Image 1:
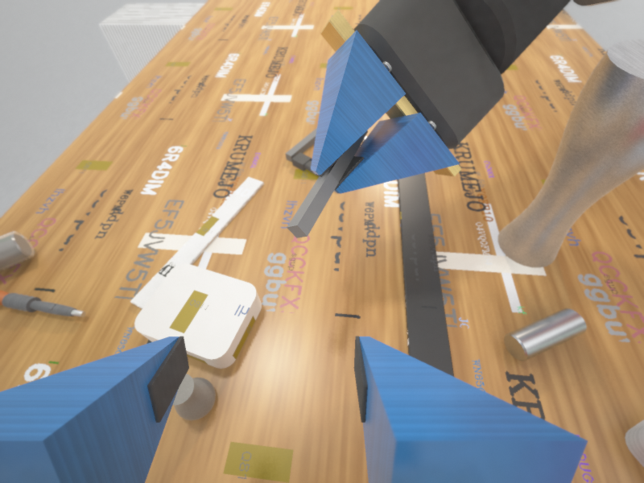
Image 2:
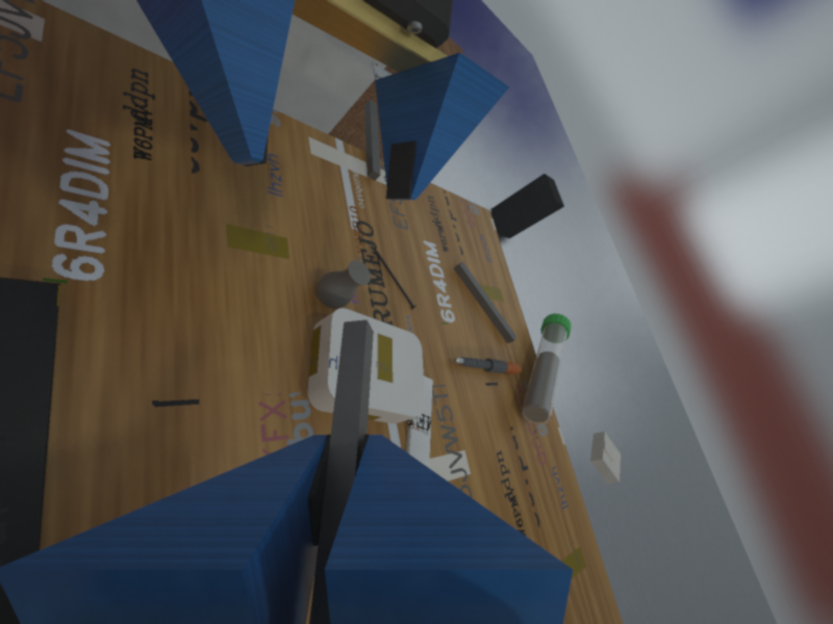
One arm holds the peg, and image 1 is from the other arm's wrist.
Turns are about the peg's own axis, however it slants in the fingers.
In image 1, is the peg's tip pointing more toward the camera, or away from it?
Toward
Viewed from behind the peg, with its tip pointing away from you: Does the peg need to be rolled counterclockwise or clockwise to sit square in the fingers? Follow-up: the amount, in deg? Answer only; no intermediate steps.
10° clockwise
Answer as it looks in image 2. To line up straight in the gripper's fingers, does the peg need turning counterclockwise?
No
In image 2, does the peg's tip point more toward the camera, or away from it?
Away
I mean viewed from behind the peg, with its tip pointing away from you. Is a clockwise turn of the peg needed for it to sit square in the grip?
Yes
